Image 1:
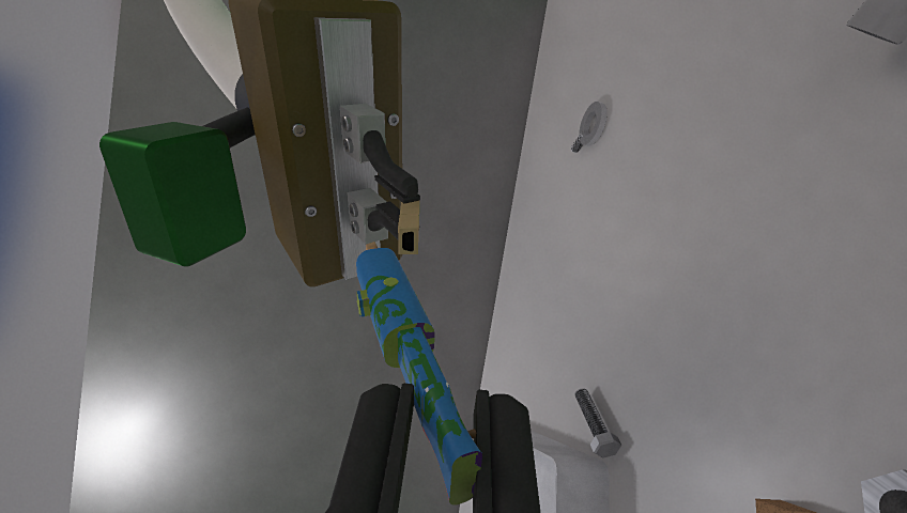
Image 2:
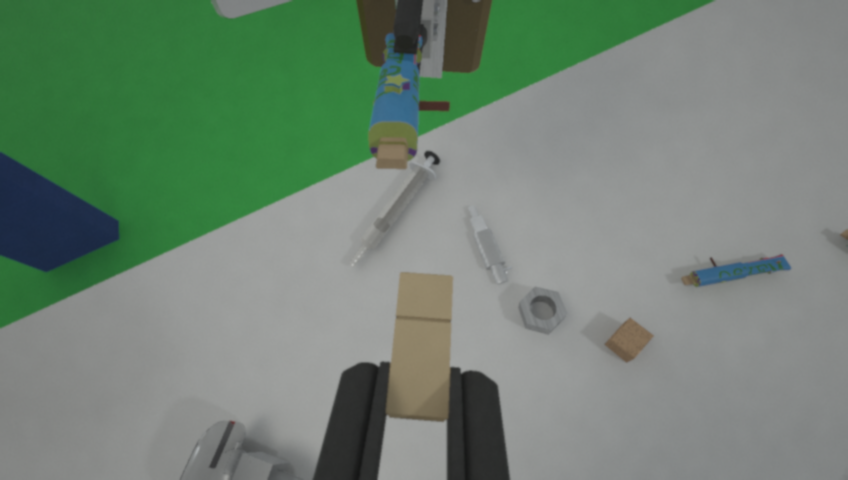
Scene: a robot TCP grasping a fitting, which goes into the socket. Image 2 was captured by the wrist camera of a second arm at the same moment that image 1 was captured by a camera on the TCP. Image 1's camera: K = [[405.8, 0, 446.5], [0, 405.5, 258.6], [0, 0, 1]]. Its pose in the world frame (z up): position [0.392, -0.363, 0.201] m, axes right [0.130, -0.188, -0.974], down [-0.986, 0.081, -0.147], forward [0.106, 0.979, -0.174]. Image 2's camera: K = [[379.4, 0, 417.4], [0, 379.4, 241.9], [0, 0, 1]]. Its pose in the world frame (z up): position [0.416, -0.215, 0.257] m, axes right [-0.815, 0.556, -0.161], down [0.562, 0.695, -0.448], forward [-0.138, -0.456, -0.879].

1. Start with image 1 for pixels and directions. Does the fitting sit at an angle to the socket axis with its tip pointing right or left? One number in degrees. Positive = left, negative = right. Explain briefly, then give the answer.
Tip at (370,252)
50 mm back along its center line: (436,408)
If it were straight, that would be at (330,435)
The difference has a component of 100.9 px right
At about 6.75 px/mm, that's 100.9 / 6.75 = 14.9 mm
Its back end leans asin(14.9 / 50) = 17° that way, so its tip points left
Final answer: 17
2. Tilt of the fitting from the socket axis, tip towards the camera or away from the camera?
Away
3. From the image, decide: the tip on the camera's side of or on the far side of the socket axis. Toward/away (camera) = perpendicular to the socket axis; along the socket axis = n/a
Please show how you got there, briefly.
Image 1: tip at (370,252), socket at (408,241)
Image 2: tip at (391,164), socket at (426,278)
Let g be the gap along the axis, d the offset away from image 1's camera, and s the offset to the right in image 1
s ≈ -9.6 mm
In image 1 it looks 3.5 mm out along the axis: 0.52 g + 0.85 d + 0.06 s = 3.5
In image 2 it looks 20.8 mm out along the axis: 0.94 g + 0.05 d - 0.33 s = 20.8
Solving: g = 19.1 mm, d = -6.9 mm
Final answer: Camera's side
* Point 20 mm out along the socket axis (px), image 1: (404,281)
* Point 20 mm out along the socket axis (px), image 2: (432,187)
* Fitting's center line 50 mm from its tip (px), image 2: (402,56)
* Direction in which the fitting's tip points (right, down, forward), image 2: [-0.01, 0.73, -0.68]
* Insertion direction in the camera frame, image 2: [-0.07, 0.91, -0.42]
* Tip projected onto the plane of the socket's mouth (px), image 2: (379,257)
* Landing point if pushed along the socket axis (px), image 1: (378,216)
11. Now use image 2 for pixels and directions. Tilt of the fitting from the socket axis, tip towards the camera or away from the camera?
Towards
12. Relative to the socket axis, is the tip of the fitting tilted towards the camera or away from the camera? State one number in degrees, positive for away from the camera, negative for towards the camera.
-18
